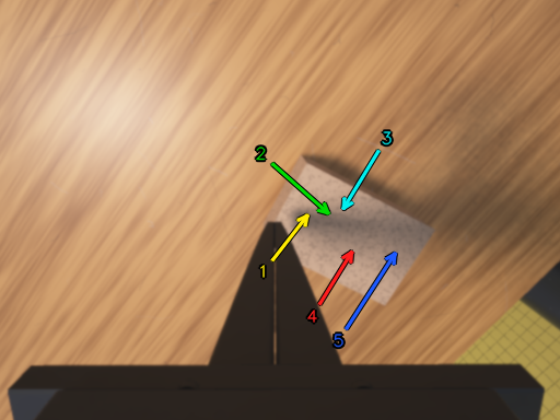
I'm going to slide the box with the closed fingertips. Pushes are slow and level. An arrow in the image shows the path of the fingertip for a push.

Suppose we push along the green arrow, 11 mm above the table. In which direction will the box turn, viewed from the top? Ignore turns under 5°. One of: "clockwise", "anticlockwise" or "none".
none
